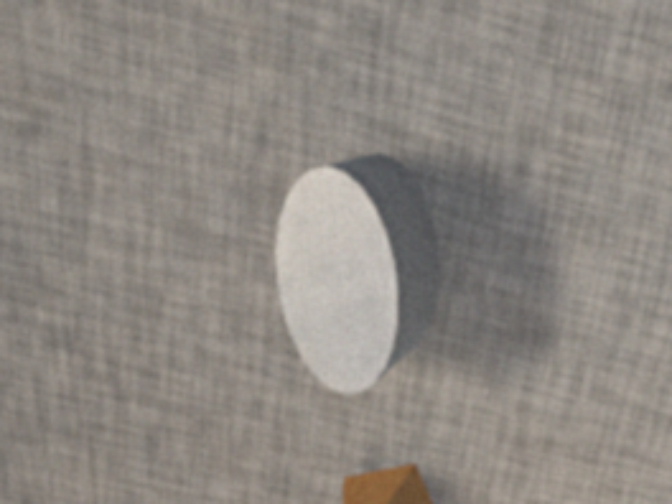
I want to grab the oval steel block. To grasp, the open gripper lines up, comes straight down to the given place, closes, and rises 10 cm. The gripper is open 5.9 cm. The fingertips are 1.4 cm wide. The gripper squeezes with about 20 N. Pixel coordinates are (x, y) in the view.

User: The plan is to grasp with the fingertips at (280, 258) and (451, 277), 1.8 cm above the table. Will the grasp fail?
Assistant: No
